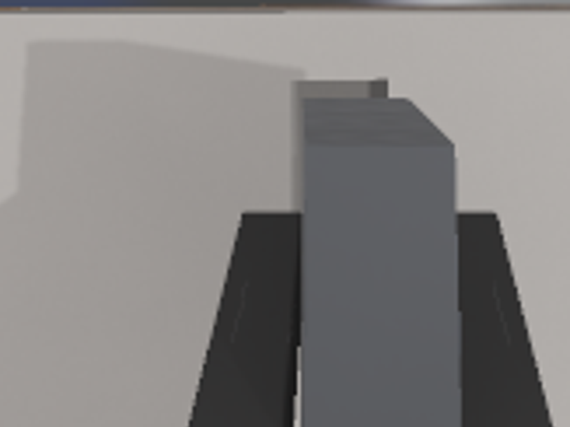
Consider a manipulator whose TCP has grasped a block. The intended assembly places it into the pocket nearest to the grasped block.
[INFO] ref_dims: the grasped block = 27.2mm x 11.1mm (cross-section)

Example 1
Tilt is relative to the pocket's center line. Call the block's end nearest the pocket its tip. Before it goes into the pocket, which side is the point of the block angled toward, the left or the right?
It's angled toward the right.

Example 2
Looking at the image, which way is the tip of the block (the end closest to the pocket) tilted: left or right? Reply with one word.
right

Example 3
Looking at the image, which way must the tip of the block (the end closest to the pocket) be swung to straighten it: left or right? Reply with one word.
left
